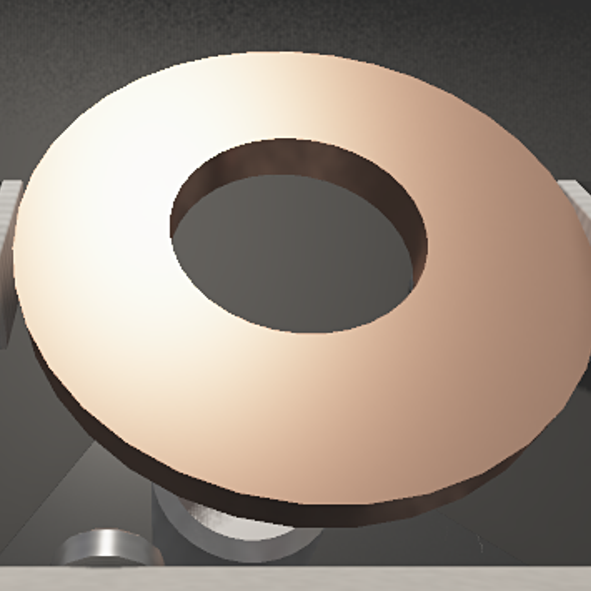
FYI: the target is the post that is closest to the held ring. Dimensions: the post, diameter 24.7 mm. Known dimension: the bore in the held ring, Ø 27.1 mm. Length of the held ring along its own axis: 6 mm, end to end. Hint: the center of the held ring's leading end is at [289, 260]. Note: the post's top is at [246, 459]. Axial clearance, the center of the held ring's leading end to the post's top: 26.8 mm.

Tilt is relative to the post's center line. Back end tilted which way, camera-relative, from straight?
Toward the camera.
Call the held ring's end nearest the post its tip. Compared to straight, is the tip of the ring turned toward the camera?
No
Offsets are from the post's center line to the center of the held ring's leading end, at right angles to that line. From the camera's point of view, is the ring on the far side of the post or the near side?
The far side
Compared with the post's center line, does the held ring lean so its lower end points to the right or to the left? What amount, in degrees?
0 deg
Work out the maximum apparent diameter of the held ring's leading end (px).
555
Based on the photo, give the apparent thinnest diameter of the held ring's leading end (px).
434
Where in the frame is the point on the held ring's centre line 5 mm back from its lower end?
[295, 231]
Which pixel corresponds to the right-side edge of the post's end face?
[326, 480]
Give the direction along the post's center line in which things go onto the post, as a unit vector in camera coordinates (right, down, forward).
[0.00, 0.64, 0.77]
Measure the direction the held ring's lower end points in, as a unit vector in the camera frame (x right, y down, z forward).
[0.02, 0.62, 0.79]
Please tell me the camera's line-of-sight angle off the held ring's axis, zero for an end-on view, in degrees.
39
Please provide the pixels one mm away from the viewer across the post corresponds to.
7.1
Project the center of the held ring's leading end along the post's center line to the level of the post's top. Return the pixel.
[263, 383]
